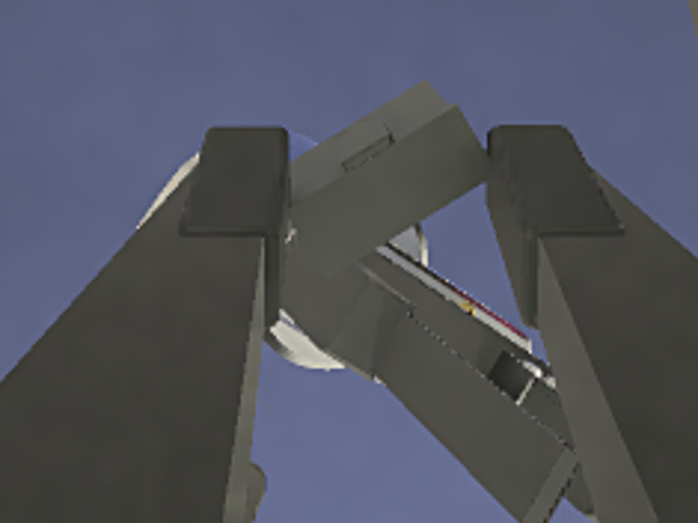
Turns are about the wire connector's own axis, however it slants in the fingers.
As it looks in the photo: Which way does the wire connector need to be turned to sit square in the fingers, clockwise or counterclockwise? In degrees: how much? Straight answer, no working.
Clockwise, 31.0 degrees
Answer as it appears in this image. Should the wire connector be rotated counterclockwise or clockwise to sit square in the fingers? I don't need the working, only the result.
Clockwise
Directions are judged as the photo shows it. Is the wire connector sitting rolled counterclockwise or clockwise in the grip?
Counterclockwise
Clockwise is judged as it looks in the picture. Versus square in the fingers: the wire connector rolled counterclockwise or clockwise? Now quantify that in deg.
Counterclockwise, 31.0 degrees
